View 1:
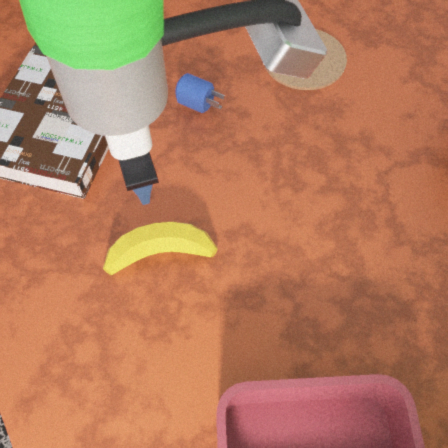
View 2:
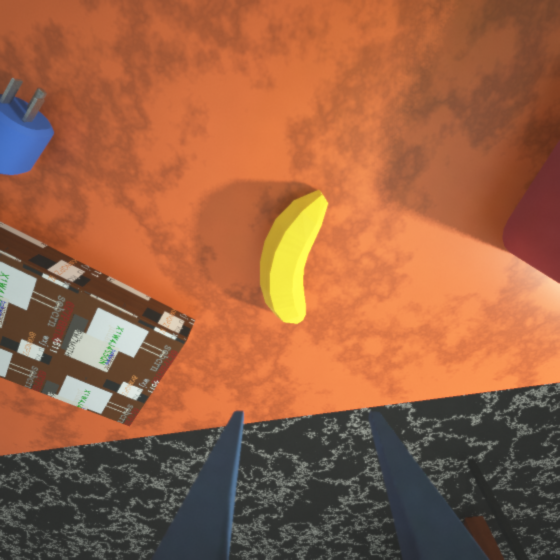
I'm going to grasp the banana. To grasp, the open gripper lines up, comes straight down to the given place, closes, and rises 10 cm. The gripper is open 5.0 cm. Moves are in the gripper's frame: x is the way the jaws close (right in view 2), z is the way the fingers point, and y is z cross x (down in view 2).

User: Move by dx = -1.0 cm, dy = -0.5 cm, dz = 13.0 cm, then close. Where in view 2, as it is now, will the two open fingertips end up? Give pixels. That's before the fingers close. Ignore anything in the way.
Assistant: (248, 262) and (314, 262)

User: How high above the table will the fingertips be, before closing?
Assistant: 1.0 cm

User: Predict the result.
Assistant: It's held firmly, and lifts cleanly.

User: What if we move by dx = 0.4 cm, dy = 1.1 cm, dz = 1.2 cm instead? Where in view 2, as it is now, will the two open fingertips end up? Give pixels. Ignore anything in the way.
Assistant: (256, 406) and (367, 406)

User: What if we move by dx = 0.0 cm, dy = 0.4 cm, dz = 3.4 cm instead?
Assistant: (251, 361) and (351, 361)

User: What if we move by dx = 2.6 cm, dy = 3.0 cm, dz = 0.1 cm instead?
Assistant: (304, 458) and (416, 458)

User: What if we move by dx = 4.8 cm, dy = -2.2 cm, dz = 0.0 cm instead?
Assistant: (372, 375) and (510, 375)

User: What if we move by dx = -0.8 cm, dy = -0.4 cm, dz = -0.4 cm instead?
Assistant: (220, 414) and (351, 415)

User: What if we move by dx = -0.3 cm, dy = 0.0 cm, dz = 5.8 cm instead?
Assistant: (249, 325) and (337, 326)

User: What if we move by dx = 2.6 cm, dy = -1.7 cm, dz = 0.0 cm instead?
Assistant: (309, 384) and (444, 385)

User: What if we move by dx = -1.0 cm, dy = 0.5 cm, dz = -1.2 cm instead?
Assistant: (215, 451) and (349, 452)
